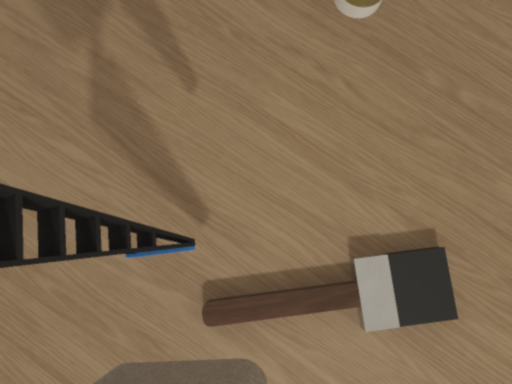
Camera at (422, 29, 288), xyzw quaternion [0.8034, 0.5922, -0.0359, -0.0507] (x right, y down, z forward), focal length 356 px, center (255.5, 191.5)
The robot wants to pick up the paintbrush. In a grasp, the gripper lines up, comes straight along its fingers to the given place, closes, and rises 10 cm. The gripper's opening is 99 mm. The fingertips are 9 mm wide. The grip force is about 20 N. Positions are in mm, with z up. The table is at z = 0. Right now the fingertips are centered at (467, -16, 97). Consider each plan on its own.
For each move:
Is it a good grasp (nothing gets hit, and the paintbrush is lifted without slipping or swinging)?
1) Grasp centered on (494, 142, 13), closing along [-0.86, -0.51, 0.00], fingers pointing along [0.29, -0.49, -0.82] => No.
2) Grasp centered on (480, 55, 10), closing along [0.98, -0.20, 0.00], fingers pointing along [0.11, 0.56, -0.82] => Yes.
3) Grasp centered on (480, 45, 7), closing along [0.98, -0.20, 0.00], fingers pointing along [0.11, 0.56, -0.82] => Yes.
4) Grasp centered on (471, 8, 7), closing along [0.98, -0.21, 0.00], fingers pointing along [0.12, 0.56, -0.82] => Yes.
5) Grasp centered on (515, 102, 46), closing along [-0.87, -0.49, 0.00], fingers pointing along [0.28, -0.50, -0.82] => No.
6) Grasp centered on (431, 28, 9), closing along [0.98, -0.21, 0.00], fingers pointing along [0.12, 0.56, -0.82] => No.
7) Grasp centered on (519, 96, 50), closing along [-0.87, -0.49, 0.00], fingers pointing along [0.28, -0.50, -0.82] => No.
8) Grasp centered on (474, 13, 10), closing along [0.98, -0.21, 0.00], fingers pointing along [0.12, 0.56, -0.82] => Yes.
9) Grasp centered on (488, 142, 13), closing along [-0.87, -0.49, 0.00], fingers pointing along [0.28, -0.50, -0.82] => No.
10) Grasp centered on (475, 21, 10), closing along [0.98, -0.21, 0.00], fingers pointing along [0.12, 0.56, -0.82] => Yes.
